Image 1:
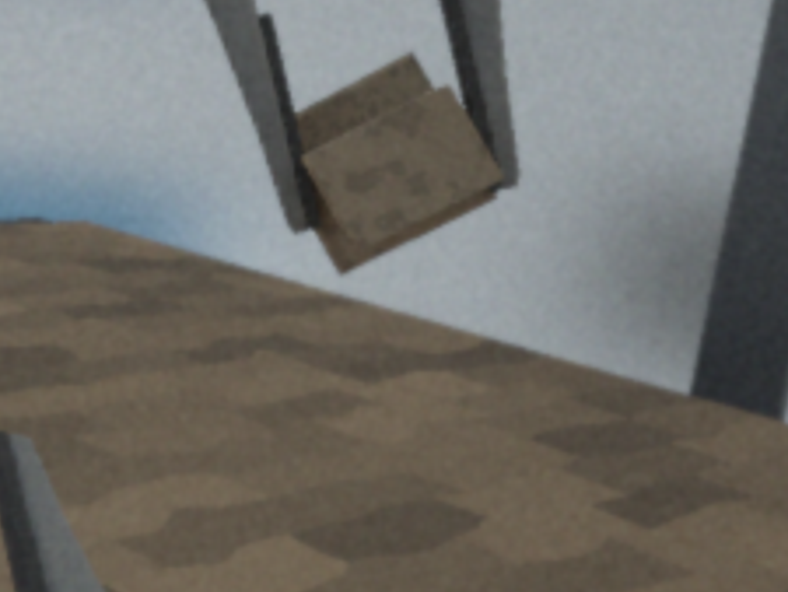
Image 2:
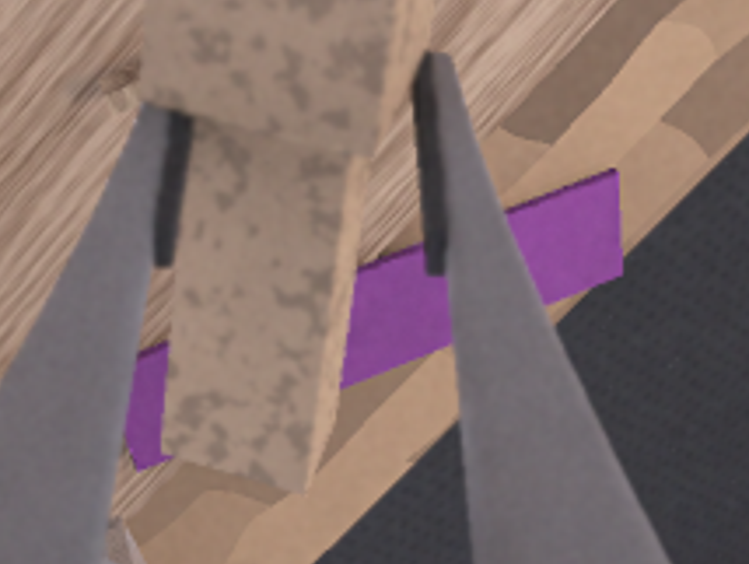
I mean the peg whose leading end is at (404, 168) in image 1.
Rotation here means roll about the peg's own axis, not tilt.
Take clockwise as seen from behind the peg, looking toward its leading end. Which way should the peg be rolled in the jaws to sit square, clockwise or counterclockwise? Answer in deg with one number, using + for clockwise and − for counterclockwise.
-16
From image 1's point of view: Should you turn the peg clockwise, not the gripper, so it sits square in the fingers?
yes
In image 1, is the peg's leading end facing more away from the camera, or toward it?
toward
